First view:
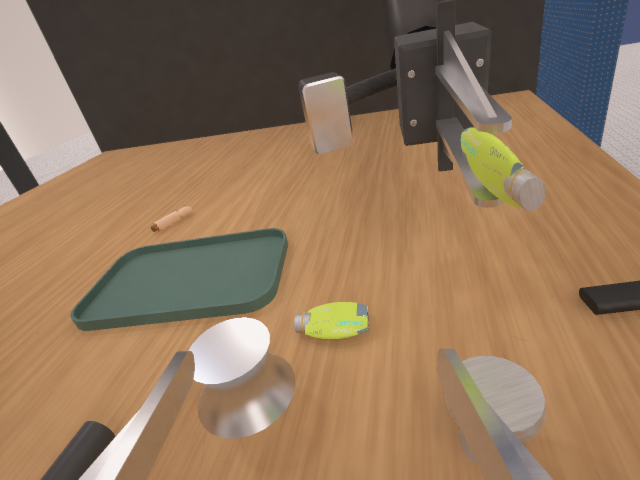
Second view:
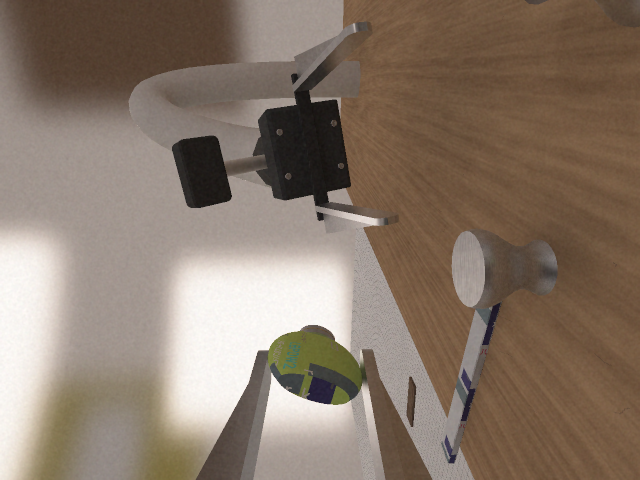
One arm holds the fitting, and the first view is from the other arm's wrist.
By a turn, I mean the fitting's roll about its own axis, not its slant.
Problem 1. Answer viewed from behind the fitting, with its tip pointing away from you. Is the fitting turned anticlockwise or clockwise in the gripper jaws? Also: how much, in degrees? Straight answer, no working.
Clockwise, 17.4°

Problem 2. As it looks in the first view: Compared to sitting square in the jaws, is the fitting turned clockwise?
No

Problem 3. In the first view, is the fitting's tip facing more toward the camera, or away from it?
Toward

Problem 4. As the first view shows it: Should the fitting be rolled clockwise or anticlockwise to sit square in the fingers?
Clockwise

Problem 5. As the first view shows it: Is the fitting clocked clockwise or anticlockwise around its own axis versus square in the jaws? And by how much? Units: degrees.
Anticlockwise, 17.4°
